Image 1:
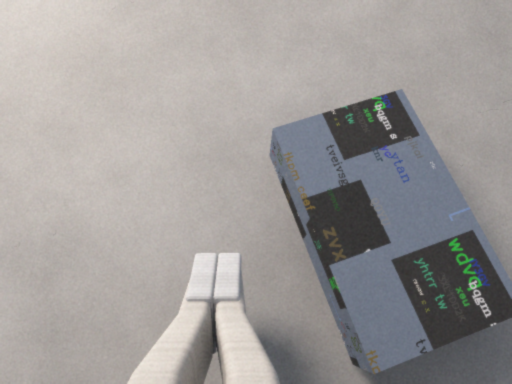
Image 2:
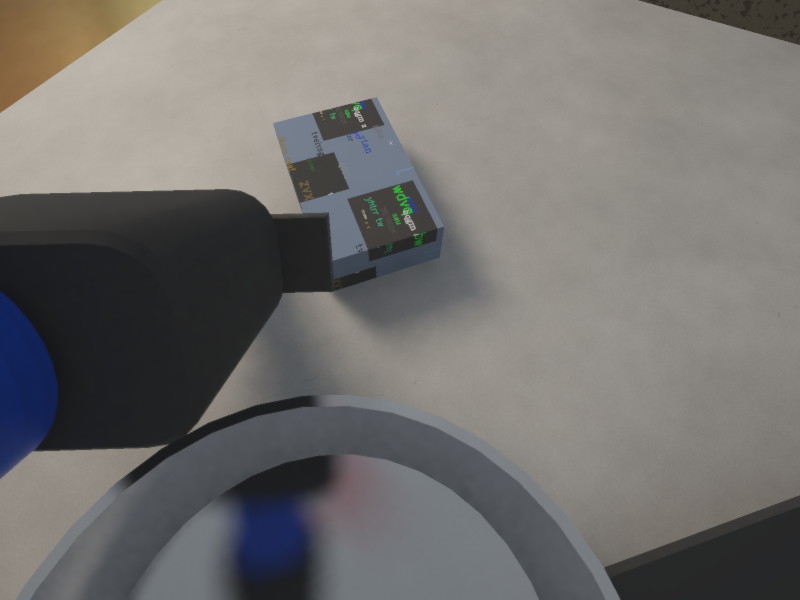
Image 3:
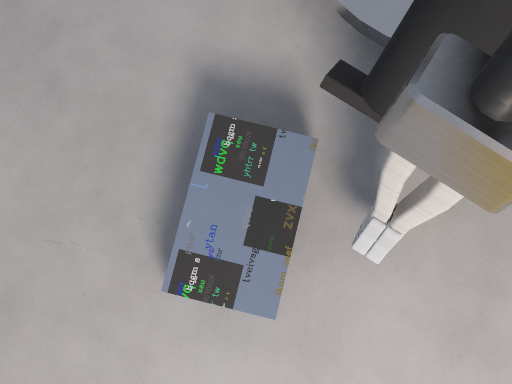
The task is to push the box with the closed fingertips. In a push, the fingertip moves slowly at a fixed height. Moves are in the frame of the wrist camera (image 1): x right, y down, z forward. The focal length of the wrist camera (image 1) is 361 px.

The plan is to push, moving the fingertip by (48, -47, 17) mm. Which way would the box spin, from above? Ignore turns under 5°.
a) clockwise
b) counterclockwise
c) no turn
a

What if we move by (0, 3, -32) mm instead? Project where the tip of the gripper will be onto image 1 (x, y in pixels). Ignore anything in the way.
(206, 326)

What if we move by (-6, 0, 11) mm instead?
(205, 272)
